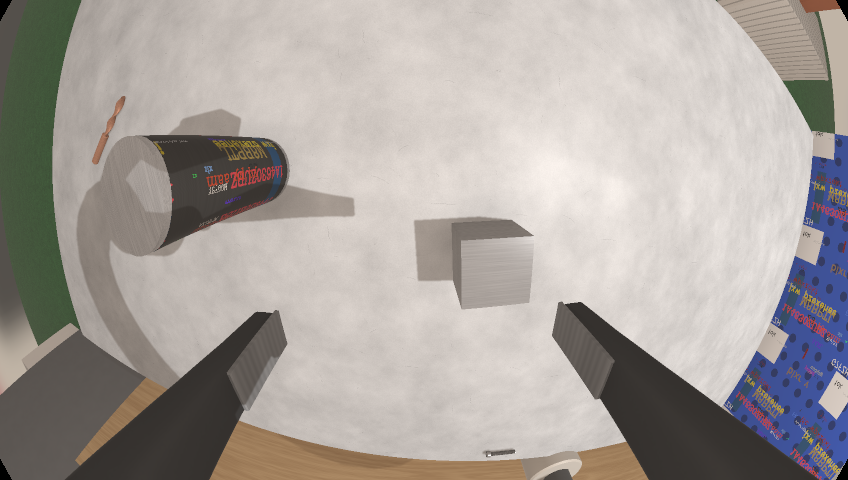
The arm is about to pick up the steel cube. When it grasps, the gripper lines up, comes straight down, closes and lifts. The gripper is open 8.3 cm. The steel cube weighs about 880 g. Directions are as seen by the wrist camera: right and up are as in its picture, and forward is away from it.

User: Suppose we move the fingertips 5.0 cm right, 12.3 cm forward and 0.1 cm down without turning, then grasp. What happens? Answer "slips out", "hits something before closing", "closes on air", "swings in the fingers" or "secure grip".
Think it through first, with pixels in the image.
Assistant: Open fingertips: [433, 279] and [545, 274]
Their height above the table: 3.3 cm
Way in: clear.
The fingers overlap it by 1.5 cm from their tips.
Width at the pads: 4.8 cm
Once gripped, the pads press on it head-on.
Weight: about 880 g
Center of mass: [489, 261], 0.9 cm horizontally from the middle of where it's gripped
The pads can hold that.
Answer: secure grip

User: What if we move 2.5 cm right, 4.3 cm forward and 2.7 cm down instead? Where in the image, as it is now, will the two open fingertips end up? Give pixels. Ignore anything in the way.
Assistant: [384, 360] and [560, 346]

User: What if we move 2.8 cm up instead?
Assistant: [279, 234] and [557, 227]

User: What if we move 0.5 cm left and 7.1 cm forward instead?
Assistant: [334, 289] and [489, 285]

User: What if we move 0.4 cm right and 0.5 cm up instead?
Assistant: [294, 314] and [567, 303]

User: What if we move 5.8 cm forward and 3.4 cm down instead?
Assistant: [340, 358] and [502, 353]

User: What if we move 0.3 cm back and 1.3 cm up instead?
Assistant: [276, 286] and [560, 278]

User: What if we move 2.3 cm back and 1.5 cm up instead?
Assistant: [236, 291] and [597, 280]

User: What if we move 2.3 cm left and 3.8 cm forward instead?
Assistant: [276, 299] and [465, 298]
